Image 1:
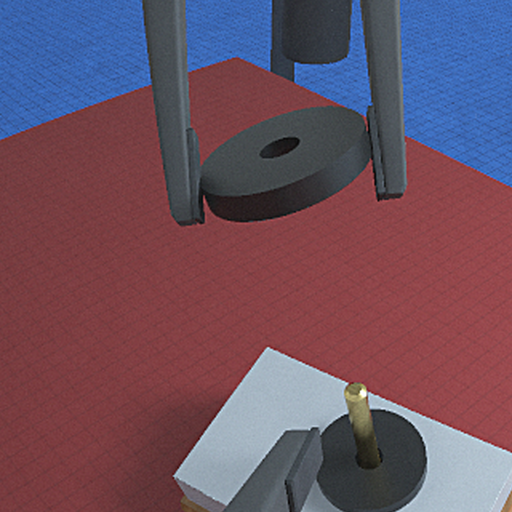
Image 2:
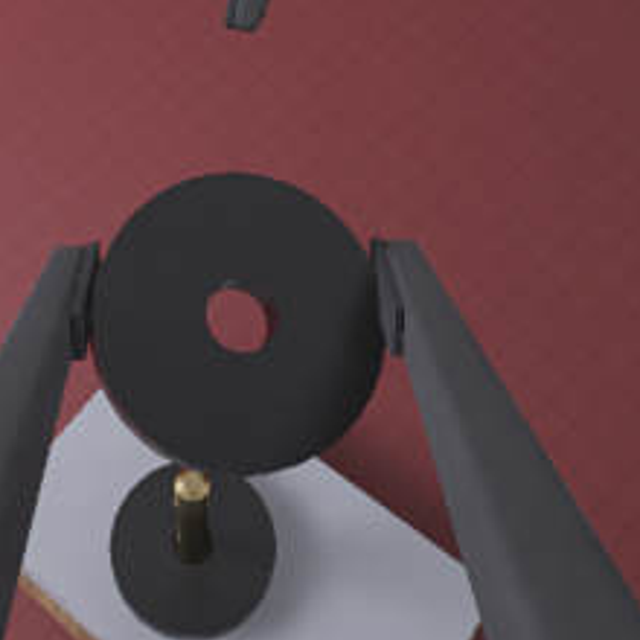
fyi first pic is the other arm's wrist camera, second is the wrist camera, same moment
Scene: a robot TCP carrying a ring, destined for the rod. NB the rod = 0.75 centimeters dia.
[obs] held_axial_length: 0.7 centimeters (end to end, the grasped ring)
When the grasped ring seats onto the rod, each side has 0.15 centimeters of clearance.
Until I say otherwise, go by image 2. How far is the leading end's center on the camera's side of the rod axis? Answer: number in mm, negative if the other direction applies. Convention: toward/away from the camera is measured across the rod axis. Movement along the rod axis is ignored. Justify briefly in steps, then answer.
Image 2: leading end at [232, 324], rod at [192, 481]
Image 1: leading end at [289, 173], rod at [354, 389]
Let g be the gap along the axis, d the offset away from image 2's camera, and s the offset to the right in image 2
s ≈ 6.3 mm
In image 2 it looks 21.8 mm out along the axis: 0.31 g + 0.95 d - 0.04 s = 21.8
In image 1 it looks 54.7 mm out along the axis: 0.55 g - 0.84 d + 0.06 s = 54.7
Solving: g = 89.6 mm, d = -6.0 mm
So: 6.0

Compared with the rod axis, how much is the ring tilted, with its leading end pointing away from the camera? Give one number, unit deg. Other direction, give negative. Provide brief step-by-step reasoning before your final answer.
Leading end at [232, 324]
10 mm back along its center line: [246, 311]
If it were straight, that would be at [234, 292]
The difference has a component of 17.1 px nearer to the camera
At about 6.43 px/mm, that's 17.1 / 6.43 = 2.7 mm
Its back end leans asin(2.7 / 10) = 16° that way, so its leading end points further from the camera
So: 16

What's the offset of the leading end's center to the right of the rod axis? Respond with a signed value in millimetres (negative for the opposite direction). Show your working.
Leading end at [232, 324], rod at [192, 481]
Gap along the axis ≈ 90.0 mm
Pushed straight on, it lands at [220, 511]
Its miss has a component of 29.0 px to the right
Scale that way ≈ 4.56 px/mm
Offset = 29.0 / 4.56 = 6.4 mm
So: 6.4
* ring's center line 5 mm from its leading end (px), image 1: [282, 155]
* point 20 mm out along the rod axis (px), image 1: [347, 354]
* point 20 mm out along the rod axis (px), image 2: [192, 449]
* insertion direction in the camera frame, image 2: [-0.01, 0.63, 0.78]
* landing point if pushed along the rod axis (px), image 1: [333, 376]
